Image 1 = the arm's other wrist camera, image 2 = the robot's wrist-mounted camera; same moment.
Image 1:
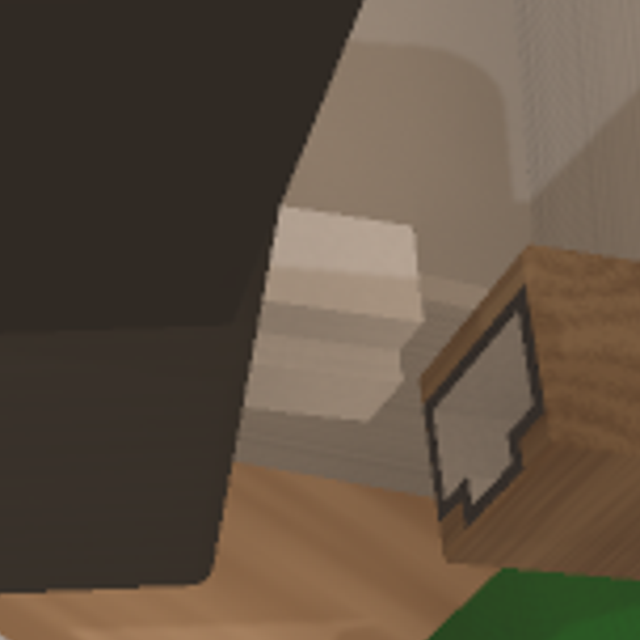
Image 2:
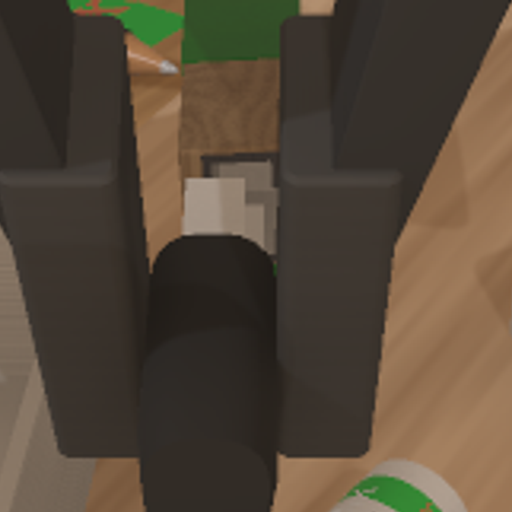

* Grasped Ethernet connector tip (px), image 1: (380, 325)
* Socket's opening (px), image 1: (480, 408)
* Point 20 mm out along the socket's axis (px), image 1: (205, 375)
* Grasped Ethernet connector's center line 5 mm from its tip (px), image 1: (309, 315)
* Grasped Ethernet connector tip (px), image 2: (216, 224)
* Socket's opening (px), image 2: (244, 210)
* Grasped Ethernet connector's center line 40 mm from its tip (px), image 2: (208, 446)
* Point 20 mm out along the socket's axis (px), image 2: (242, 305)
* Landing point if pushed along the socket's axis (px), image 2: (218, 184)
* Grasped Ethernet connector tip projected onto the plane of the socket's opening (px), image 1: (500, 341)

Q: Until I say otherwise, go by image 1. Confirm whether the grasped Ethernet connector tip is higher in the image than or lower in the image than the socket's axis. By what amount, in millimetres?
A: Higher, 4.4 mm

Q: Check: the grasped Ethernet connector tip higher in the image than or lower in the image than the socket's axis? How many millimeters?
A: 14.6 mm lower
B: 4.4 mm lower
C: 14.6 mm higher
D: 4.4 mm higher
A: D

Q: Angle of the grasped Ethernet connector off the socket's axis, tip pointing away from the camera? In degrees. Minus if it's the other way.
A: 0

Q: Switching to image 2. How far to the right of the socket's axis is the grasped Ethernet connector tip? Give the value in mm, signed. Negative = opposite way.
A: -3.2
